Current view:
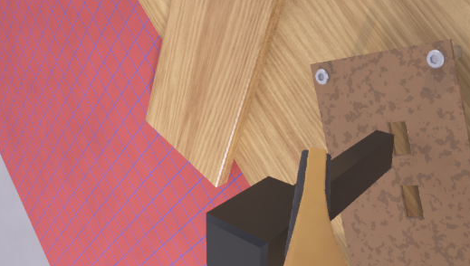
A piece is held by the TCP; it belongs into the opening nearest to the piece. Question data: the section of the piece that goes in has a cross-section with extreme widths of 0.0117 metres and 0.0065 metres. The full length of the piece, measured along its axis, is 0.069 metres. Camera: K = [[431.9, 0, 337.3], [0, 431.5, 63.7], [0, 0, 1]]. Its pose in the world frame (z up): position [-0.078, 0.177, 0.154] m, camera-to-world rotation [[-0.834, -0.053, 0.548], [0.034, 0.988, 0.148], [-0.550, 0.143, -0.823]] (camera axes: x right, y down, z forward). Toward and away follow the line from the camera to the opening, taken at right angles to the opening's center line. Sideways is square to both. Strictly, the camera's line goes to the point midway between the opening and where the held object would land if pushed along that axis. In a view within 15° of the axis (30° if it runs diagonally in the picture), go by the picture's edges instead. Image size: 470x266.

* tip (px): [383, 148]
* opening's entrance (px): [399, 138]
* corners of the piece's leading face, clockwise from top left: [376, 129], [394, 134], [391, 167], [373, 162]
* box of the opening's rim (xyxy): [387, 121, 411, 155]
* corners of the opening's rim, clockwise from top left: [387, 122], [404, 121], [411, 154], [394, 155]
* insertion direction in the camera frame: [0.55, -0.14, 0.82]
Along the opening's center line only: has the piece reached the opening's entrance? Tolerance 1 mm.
no
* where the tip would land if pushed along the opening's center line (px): [399, 138]
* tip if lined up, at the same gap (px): [383, 148]
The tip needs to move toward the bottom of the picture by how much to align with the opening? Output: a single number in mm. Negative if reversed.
+0.1
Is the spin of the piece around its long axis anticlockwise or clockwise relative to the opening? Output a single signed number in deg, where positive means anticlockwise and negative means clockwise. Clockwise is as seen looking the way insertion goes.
-18
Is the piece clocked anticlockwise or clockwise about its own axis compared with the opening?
clockwise
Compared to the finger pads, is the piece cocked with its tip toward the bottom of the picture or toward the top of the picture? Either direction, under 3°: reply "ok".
ok
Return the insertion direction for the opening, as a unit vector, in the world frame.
[0.00, 0.00, -1.00]
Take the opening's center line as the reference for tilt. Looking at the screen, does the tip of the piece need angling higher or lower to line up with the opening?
Lower
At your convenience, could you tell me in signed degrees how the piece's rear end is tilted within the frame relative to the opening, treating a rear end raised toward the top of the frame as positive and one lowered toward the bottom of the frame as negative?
-2°
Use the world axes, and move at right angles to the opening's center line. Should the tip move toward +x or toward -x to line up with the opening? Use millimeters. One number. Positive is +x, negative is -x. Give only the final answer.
0.0
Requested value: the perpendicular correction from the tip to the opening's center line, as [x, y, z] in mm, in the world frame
[0.0, 0.1, 0.0]
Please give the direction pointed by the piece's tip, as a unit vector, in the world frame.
[0.03, -0.03, -1.00]
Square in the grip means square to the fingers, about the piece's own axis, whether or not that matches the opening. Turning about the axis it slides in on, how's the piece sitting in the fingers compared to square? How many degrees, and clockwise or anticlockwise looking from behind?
9 degrees anticlockwise
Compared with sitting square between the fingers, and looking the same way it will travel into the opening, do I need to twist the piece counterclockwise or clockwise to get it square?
clockwise
